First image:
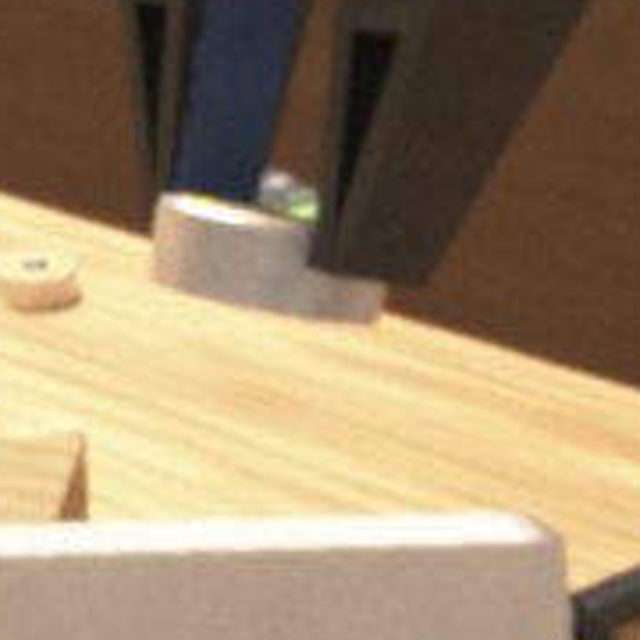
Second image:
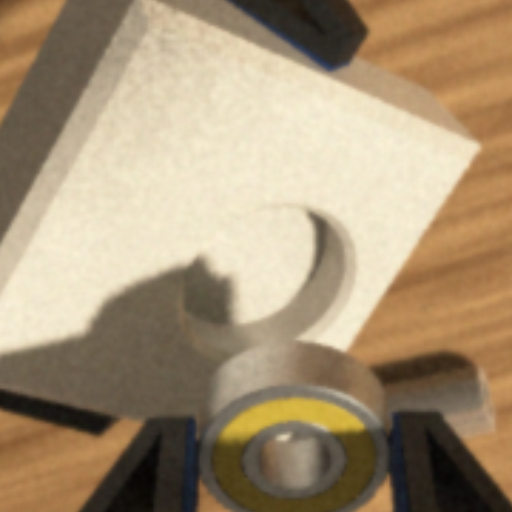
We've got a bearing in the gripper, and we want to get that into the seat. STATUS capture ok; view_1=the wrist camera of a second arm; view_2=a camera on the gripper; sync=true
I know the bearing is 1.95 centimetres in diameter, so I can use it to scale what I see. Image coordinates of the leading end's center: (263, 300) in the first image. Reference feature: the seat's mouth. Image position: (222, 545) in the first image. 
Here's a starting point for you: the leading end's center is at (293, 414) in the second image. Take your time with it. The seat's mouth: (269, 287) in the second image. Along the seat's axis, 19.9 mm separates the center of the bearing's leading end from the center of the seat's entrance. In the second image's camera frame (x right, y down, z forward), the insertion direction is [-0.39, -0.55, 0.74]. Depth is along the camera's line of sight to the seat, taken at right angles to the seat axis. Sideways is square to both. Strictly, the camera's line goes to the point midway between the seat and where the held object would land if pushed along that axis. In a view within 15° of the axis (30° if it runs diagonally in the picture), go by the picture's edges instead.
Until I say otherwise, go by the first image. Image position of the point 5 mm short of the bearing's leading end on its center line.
(274, 240)
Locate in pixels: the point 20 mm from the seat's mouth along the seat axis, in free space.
(215, 307)
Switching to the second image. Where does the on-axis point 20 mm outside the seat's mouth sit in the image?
(337, 393)
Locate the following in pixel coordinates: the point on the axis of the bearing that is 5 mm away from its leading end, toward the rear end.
(294, 448)
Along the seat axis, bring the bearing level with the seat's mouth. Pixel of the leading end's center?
(228, 306)
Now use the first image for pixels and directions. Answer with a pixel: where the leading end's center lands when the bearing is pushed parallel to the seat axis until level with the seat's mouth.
(270, 541)
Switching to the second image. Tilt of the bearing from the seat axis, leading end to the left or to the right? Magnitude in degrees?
19 degrees right
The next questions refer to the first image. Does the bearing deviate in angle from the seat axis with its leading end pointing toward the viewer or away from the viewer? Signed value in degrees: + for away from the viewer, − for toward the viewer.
17
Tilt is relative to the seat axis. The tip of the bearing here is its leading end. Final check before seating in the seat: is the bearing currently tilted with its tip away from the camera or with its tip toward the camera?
It is tilted with its tip 17° away from the camera.
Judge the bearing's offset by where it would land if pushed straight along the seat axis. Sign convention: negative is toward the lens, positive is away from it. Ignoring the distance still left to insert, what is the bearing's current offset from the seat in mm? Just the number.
-3.2
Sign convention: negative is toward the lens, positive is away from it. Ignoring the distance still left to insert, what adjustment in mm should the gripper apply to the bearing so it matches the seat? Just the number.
3.2
